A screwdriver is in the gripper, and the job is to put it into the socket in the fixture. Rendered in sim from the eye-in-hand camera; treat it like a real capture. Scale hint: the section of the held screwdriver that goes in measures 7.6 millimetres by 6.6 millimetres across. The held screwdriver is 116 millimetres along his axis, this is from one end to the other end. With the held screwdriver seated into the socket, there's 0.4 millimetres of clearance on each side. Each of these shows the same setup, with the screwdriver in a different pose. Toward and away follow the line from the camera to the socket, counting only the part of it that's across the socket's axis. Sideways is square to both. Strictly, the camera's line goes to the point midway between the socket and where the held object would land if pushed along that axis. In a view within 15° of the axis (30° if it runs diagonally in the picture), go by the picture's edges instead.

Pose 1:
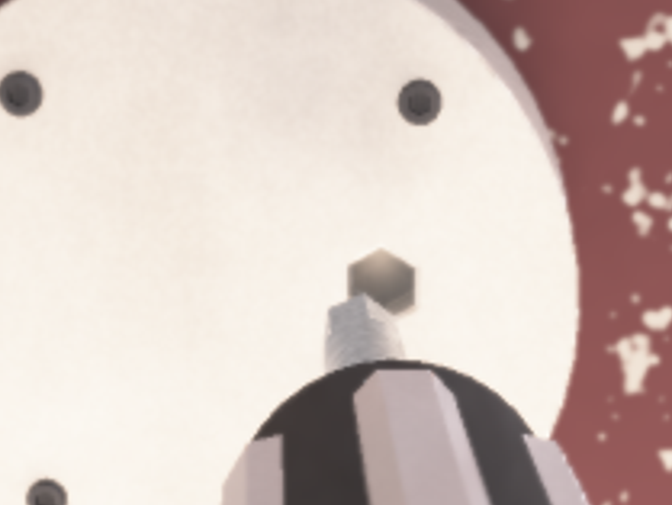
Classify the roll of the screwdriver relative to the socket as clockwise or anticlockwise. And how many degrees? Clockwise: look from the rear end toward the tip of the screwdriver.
Clockwise, 8°
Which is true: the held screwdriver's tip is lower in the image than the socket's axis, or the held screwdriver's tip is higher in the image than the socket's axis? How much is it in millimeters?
Higher, 1.5 mm
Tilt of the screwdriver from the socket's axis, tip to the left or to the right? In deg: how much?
Left, 6°
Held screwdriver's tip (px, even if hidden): (358, 330)

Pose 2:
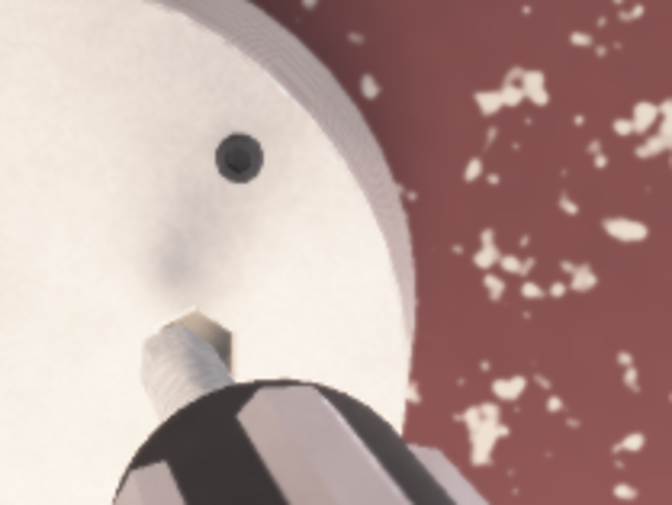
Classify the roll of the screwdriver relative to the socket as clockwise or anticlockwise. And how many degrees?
Clockwise, 4°
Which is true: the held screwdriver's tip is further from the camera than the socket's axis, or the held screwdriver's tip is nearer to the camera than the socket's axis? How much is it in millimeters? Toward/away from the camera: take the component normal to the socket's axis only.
Nearer, 1.6 mm
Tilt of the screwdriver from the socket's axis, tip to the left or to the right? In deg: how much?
Left, 13°
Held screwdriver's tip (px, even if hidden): (175, 360)

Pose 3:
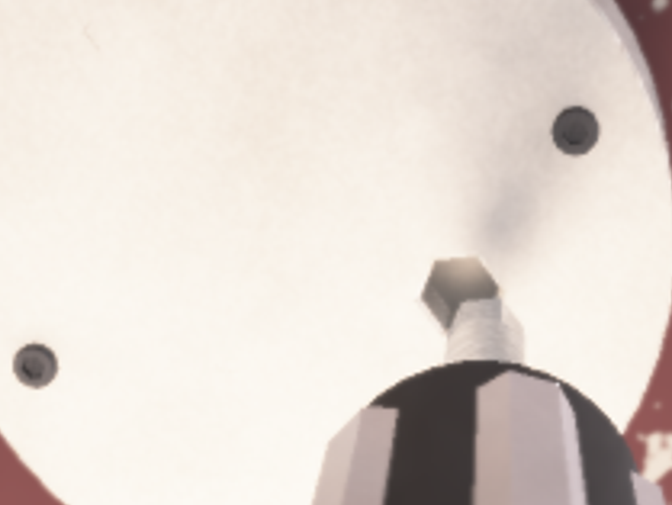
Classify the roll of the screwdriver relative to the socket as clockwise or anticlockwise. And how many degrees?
0°
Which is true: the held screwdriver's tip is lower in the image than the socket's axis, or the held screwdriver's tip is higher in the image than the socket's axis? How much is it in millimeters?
Lower, 1.0 mm
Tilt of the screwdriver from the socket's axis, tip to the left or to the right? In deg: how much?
Left, 4°
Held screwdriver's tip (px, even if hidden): (485, 331)

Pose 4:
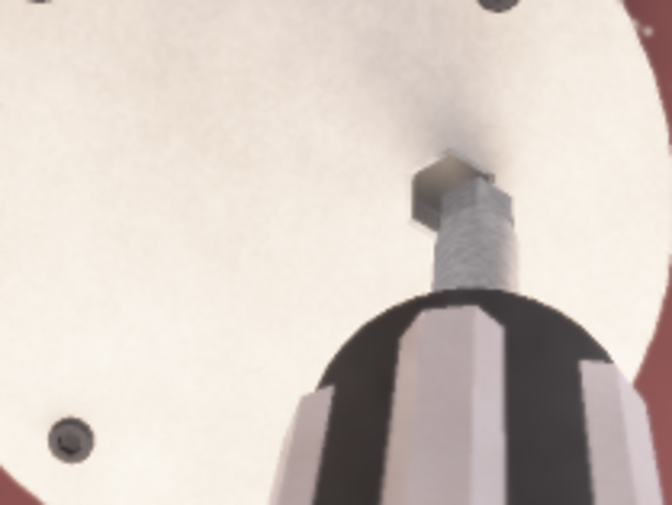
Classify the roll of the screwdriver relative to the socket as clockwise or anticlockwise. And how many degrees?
0°
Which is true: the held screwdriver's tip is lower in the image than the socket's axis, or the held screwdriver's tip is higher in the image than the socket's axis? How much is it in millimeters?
Lower, 0.6 mm
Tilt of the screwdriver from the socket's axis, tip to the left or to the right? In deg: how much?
0°
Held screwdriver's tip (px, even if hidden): (477, 214)

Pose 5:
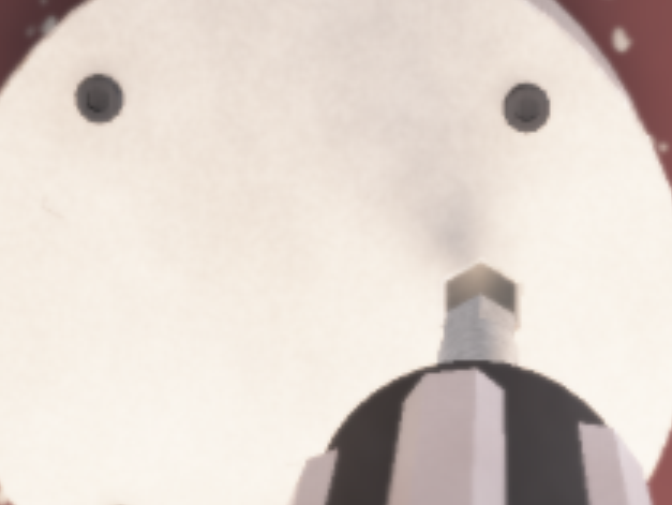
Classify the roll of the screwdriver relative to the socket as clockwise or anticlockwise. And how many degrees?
0°
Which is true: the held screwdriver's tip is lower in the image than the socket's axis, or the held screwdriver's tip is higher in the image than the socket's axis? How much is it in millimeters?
0.0 mm
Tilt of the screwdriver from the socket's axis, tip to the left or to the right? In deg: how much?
0°
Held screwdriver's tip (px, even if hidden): (479, 331)

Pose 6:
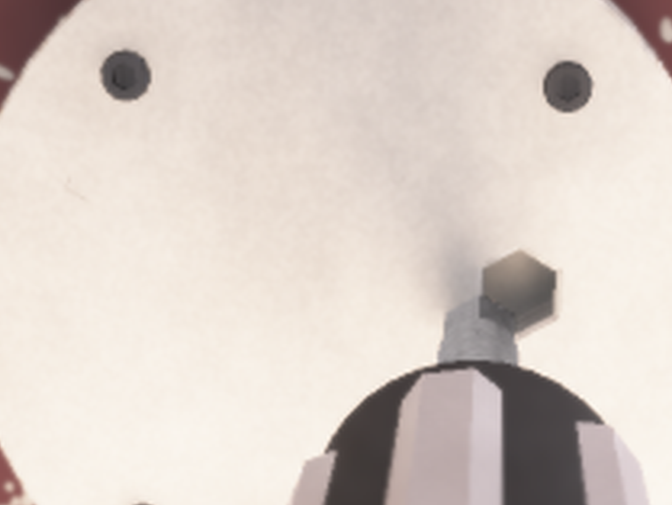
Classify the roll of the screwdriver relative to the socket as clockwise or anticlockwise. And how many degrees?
Anticlockwise, 1°
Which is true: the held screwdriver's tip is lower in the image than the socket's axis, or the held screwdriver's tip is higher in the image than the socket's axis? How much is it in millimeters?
Lower, 3.0 mm
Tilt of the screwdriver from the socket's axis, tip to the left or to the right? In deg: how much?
Left, 2°
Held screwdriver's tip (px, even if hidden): (479, 331)

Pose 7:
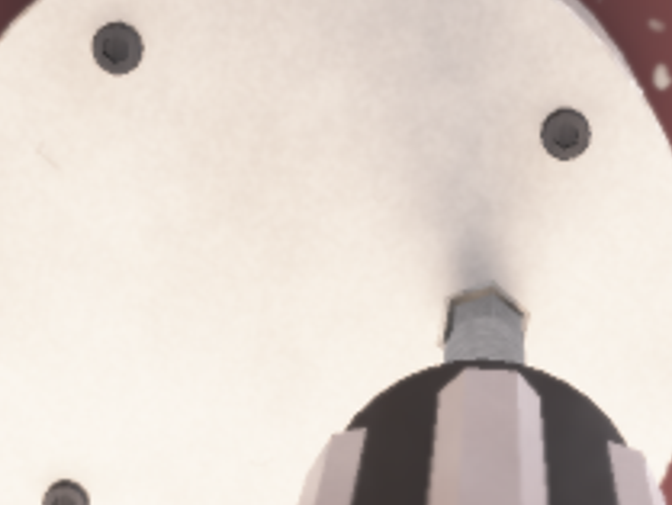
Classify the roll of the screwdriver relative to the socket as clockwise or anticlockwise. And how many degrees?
0°
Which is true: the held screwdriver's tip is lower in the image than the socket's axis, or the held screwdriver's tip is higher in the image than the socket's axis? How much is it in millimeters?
0.0 mm
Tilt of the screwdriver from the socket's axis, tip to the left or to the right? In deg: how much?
0°
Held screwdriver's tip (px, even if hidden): (485, 330)

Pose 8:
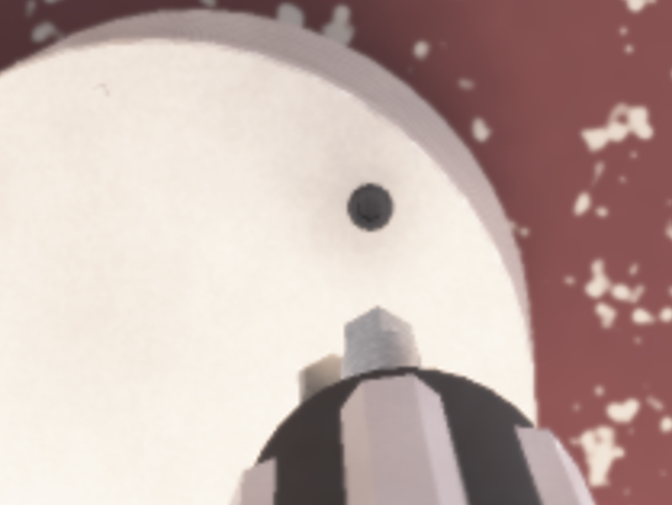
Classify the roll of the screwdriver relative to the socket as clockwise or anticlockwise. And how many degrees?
0°
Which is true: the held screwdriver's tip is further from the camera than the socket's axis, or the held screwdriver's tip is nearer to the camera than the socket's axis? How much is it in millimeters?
Nearer, 10.5 mm
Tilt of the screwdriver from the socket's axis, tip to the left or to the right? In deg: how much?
Left, 5°
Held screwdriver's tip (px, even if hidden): (377, 342)
